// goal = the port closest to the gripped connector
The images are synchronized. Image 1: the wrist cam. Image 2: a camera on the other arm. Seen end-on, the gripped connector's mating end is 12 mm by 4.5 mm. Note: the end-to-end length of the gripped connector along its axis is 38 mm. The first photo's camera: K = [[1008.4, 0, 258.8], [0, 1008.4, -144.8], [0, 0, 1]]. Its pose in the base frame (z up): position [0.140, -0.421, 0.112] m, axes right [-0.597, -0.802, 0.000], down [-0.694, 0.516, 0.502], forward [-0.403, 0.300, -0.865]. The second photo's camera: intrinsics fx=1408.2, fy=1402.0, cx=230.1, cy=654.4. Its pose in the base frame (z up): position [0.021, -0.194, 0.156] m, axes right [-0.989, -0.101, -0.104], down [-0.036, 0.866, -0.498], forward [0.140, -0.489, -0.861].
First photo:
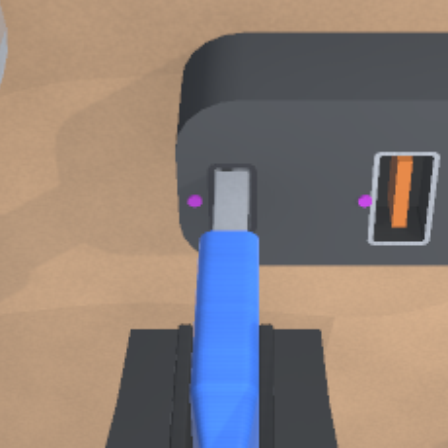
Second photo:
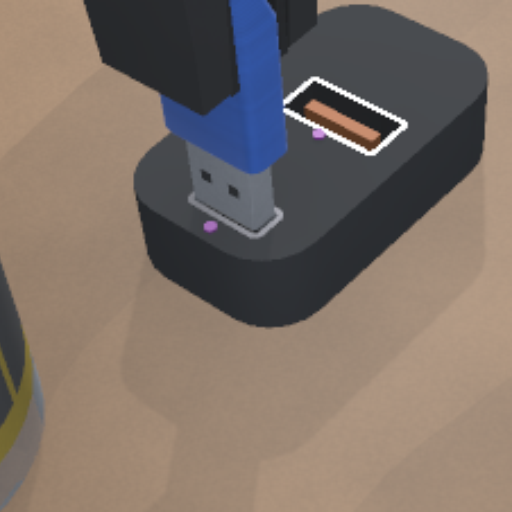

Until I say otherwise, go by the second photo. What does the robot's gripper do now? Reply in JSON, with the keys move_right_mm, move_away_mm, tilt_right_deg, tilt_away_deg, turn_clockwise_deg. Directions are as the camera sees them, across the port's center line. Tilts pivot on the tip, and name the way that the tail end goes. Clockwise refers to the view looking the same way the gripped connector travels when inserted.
{"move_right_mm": 0.1, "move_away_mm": 0.0, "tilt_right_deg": 0, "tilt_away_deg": 0, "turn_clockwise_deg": 0}
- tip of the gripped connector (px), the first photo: [232, 200]
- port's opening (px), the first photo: [232, 199]
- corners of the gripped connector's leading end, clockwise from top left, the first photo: [215, 170], [248, 170], [248, 229], [217, 229]
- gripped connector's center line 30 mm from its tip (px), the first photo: [226, 409]
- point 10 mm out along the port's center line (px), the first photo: [230, 260]
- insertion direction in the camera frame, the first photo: [0.00, -0.50, 0.86]
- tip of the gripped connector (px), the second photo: [234, 206]
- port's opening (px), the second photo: [235, 206]
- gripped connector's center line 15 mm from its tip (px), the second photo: [223, 120]
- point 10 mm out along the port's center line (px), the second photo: [228, 151]
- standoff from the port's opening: 0.0002 m
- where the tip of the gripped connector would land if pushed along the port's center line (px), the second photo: [234, 206]
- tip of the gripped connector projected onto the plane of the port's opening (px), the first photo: [232, 199]
